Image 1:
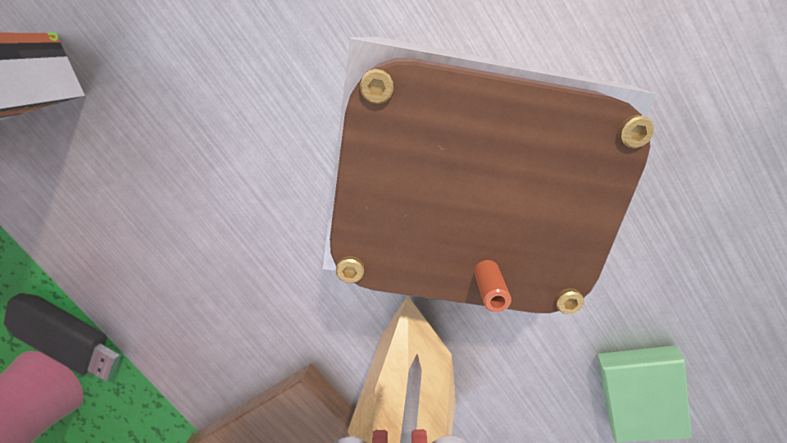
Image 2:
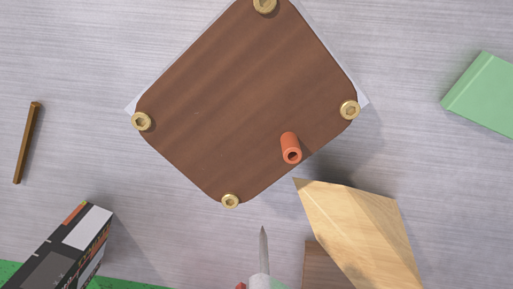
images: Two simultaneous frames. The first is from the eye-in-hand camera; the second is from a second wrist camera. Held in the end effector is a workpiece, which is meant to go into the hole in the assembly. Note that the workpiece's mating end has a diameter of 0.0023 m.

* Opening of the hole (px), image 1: (497, 302)
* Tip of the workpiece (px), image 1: (417, 354)
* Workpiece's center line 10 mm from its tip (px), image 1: (411, 403)
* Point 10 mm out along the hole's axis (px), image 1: (509, 333)
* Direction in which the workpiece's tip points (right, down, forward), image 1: [0.12, -0.53, 0.84]
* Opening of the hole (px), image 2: (292, 156)
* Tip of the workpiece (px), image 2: (262, 226)
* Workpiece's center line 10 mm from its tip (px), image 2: (264, 259)
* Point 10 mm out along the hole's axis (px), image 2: (297, 173)
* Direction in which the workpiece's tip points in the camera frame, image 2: [-0.03, -0.57, 0.82]
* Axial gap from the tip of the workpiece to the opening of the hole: 13.0 mm
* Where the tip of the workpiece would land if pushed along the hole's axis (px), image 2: (261, 197)
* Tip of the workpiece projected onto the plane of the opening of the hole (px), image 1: (414, 310)
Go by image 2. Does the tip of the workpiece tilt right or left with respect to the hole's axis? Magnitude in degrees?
0°
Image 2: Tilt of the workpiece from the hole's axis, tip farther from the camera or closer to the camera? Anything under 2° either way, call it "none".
Closer
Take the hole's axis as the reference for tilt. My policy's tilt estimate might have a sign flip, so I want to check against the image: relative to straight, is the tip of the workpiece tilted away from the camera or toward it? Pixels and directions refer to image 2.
The tip is tilted toward the camera.
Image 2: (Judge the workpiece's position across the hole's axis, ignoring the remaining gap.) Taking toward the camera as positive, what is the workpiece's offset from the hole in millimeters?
-13.3 mm
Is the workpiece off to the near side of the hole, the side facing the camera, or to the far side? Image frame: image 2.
far
